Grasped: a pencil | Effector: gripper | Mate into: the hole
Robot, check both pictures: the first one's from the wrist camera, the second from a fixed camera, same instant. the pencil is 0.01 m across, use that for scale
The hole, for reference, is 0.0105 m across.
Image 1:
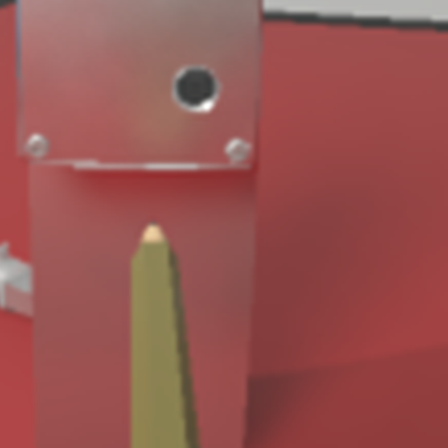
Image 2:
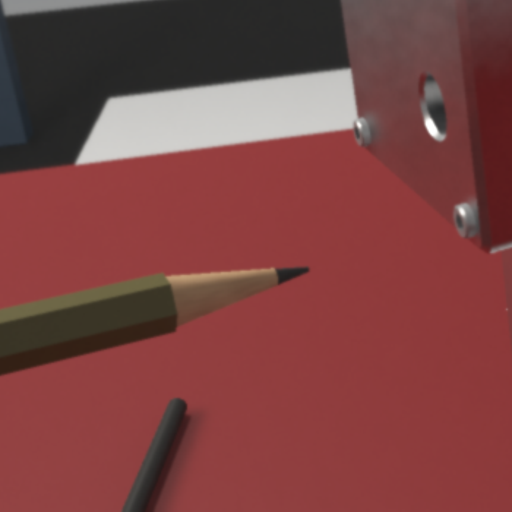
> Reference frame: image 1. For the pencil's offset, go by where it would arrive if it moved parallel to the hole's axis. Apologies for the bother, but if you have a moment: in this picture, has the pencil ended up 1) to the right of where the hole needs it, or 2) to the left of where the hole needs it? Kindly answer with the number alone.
2
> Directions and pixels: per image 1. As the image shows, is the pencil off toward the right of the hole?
No
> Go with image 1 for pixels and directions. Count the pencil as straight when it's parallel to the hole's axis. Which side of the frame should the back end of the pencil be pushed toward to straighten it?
Left
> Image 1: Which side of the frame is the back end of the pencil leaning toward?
Right
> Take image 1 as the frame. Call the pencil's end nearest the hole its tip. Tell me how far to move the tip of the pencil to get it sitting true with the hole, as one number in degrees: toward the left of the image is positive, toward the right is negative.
-3.3°
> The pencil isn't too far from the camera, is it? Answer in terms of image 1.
Yes, it is.
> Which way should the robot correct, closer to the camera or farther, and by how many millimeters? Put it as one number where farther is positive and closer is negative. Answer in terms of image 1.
-28.1 mm
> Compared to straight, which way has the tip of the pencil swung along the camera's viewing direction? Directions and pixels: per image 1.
Away from the camera
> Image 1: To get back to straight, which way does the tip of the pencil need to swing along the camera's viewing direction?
Toward the camera
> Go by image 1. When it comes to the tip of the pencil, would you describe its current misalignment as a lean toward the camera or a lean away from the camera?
Away
